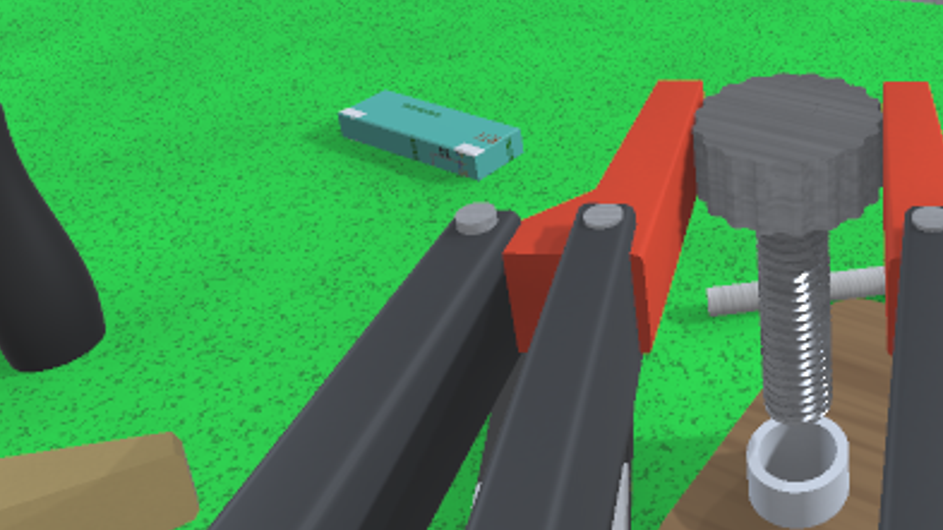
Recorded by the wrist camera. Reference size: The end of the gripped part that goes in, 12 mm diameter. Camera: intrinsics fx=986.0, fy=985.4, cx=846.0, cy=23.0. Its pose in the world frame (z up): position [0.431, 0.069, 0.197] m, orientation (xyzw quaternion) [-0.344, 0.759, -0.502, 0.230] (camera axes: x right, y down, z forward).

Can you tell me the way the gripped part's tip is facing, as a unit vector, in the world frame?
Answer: [0.00, 0.00, -1.00]
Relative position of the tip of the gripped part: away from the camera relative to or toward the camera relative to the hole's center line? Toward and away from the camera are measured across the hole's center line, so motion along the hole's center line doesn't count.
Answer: Away
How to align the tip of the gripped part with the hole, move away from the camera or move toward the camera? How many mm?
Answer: Toward, 2.8 mm
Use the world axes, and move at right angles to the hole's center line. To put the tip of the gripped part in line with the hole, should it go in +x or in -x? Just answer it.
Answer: -x
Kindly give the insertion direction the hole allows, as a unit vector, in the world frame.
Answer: [0.00, 0.00, -1.00]
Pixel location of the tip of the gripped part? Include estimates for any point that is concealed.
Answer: [798, 402]
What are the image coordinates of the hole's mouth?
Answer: [797, 450]
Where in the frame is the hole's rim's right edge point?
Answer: [836, 448]
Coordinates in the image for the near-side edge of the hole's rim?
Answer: [798, 482]
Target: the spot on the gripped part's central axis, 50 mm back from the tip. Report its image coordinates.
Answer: [789, 148]
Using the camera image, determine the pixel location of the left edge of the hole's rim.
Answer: [758, 452]
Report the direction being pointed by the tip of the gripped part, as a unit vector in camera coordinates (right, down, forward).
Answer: [0.01, 0.92, 0.39]
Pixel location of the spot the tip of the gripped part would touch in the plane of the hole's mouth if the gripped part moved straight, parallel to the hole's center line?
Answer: [799, 437]
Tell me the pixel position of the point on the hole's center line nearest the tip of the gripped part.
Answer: [796, 414]
